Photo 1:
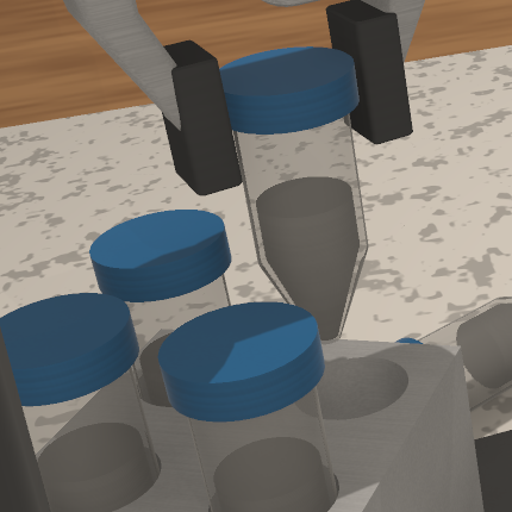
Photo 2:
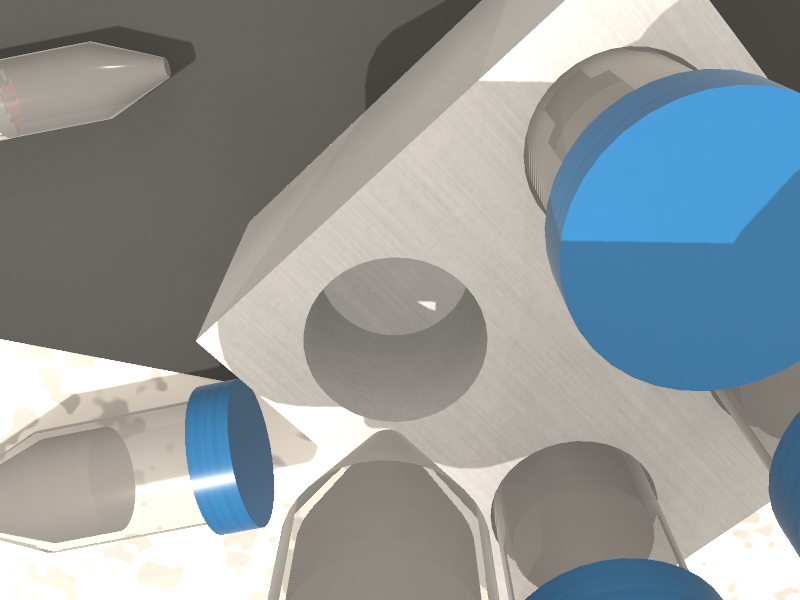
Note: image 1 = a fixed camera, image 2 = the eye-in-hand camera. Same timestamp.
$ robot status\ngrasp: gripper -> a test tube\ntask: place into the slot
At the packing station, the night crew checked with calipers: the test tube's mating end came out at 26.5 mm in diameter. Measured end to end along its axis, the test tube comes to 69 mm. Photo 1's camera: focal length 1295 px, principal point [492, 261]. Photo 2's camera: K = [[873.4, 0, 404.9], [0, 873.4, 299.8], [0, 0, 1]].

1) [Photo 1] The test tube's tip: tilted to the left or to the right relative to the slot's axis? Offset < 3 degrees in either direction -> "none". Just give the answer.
none

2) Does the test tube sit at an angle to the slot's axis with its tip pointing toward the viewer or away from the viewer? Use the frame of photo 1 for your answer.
Away

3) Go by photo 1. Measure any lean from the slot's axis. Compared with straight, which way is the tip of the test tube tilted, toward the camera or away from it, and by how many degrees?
Away from the camera, 2°

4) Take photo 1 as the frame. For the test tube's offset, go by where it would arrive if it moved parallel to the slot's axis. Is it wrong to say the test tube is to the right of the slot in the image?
Yes

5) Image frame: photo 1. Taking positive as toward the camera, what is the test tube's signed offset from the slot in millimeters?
-13.8 mm

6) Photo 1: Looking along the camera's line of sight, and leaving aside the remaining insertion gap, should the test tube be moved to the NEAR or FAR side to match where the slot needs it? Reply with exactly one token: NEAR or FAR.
NEAR

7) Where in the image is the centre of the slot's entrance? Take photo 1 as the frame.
[351, 387]

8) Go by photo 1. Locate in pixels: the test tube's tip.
[327, 337]

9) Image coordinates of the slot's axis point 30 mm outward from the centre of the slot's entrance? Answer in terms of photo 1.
[330, 277]

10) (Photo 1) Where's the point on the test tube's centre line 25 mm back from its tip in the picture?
[312, 247]

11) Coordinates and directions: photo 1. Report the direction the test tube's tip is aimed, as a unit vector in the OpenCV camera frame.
[0.08, 0.88, 0.47]

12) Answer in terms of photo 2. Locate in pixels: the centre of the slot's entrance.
[395, 343]

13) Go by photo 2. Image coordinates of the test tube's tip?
[387, 448]

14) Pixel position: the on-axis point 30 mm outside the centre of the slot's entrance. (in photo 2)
[397, 456]

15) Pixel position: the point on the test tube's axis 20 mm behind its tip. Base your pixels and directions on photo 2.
[385, 531]

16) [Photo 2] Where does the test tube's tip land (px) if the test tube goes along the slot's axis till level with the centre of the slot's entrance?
[387, 423]

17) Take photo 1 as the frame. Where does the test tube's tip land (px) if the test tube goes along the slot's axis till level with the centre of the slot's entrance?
[332, 362]
